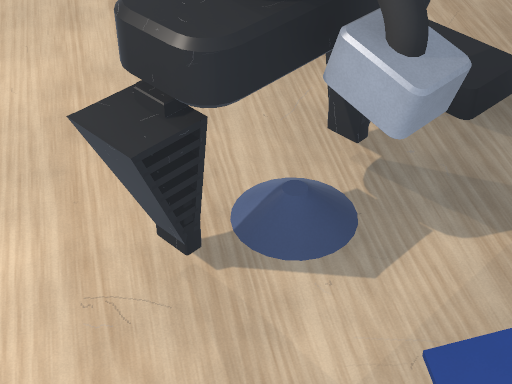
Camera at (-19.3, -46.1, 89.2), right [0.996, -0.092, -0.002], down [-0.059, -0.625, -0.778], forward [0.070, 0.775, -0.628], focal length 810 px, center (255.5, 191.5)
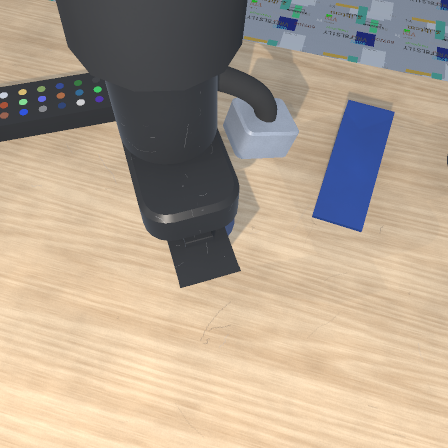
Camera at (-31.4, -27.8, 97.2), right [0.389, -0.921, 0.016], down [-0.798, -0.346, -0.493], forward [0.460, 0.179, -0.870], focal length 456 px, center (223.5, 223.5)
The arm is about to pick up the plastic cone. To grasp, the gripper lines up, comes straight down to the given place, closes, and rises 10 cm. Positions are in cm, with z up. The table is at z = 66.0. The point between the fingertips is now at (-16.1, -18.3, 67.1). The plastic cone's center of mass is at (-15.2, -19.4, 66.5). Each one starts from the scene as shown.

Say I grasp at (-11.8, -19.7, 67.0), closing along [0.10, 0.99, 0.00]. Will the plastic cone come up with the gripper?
No

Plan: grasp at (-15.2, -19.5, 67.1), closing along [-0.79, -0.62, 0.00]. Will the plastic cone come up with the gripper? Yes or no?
No
